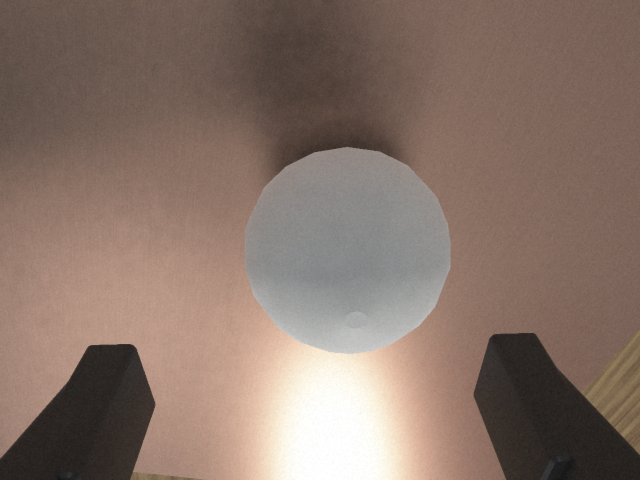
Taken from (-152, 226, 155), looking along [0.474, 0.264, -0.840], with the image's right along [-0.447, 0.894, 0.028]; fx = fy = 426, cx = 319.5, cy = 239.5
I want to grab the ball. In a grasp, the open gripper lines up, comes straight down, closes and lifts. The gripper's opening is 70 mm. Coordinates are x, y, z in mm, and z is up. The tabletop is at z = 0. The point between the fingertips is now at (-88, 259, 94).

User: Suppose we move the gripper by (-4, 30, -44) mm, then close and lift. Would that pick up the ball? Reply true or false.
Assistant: false

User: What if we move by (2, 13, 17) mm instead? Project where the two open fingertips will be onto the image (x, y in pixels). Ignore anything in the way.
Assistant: (184, 477) and (557, 464)
